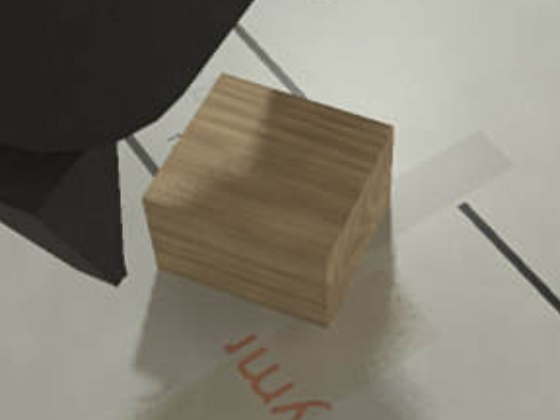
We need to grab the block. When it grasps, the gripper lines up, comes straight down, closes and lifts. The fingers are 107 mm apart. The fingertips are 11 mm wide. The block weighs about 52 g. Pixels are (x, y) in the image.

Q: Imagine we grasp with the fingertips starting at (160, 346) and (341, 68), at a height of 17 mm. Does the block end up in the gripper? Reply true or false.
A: true
